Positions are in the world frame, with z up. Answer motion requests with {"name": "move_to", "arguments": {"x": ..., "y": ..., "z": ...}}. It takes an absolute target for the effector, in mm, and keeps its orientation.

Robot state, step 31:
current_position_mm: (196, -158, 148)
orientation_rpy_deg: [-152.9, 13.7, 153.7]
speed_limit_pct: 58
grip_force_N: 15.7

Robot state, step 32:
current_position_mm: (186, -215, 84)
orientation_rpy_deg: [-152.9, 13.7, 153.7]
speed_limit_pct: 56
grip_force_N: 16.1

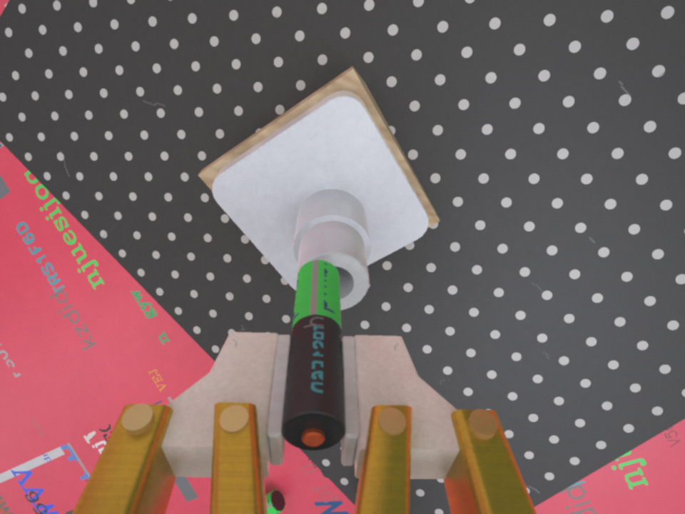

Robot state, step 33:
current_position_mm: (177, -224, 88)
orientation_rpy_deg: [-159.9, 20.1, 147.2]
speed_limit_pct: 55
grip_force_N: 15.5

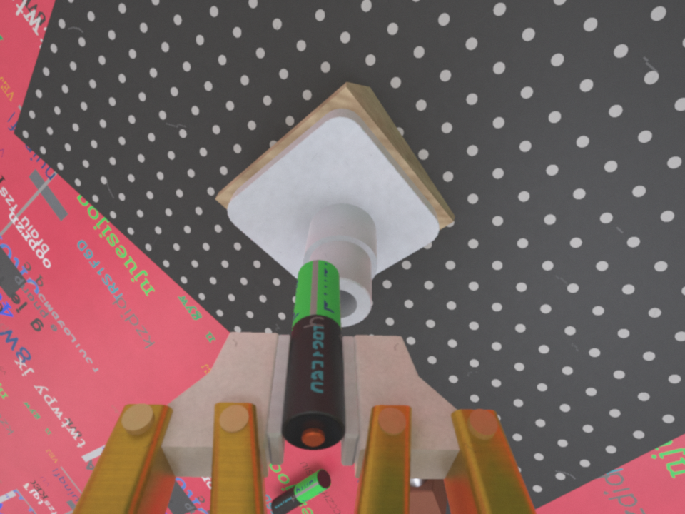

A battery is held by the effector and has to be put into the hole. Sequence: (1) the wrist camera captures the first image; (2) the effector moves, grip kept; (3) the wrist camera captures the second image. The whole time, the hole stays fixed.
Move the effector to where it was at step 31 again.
{"name": "move_to", "arguments": {"x": 196, "y": -158, "z": 148}}
